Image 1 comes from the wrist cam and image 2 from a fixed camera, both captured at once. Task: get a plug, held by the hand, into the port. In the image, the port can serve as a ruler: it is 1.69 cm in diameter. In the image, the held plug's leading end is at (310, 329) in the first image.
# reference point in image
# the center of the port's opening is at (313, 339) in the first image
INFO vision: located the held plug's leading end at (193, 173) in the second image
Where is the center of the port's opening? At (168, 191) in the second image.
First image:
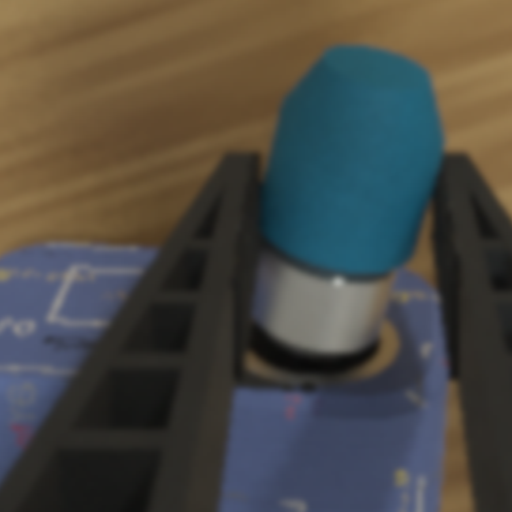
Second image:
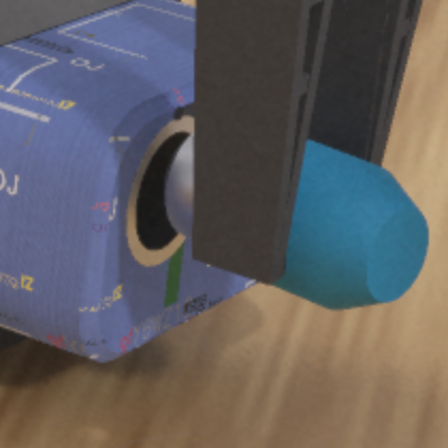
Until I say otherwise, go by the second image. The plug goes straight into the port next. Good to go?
No. Swing the plug's back end 3° toward the top of the picture and 10° away from the viewer, pivoting on its tip. Move the plug 3.3 mm toward the bottom of the picture and 1.0 mm away from the viewer. Then guide it straight in.
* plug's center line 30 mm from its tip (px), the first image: (366, 108)
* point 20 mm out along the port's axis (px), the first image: (319, 192)
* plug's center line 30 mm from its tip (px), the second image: (365, 242)
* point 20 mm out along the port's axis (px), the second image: (295, 232)
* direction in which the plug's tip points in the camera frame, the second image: [-0.72, -0.23, 0.65]
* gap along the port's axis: 3.3 mm
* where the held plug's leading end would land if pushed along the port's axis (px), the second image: (172, 166)
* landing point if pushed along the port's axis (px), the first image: (309, 353)

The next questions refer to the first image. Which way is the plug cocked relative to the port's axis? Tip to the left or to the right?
left

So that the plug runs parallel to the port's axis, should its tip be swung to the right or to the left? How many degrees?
right, 11°

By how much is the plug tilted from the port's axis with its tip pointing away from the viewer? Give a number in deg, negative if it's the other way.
1

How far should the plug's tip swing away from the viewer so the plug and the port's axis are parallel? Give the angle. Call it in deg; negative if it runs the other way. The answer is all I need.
-1
